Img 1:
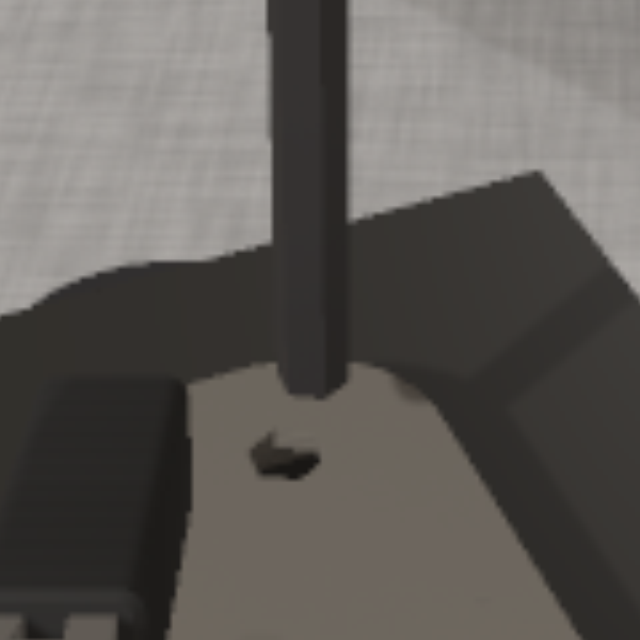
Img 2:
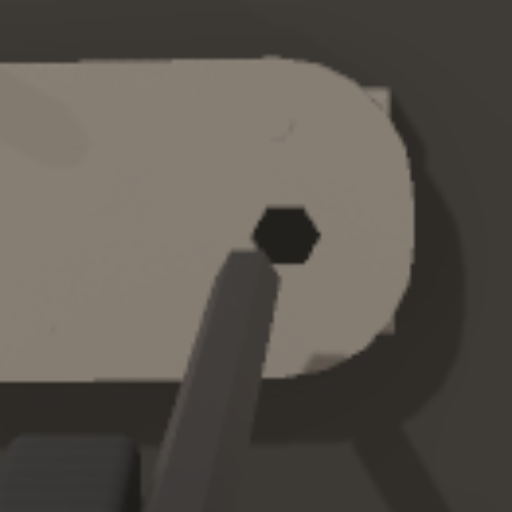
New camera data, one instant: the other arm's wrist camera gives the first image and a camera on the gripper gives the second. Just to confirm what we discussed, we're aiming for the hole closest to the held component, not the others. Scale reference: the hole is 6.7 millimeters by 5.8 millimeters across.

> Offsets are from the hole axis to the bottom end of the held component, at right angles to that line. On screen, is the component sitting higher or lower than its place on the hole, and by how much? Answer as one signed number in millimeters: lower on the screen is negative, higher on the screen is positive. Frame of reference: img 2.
-2 mm
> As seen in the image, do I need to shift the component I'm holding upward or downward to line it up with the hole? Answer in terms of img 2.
upward
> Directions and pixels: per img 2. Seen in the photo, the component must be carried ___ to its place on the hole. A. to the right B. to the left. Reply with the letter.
A
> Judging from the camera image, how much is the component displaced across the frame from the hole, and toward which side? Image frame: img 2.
3 mm toward the left
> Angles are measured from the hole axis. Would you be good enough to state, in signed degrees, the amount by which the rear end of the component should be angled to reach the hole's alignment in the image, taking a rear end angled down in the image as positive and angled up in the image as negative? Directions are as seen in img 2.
-4°
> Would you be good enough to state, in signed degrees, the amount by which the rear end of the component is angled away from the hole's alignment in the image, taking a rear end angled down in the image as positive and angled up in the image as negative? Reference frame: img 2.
+4°
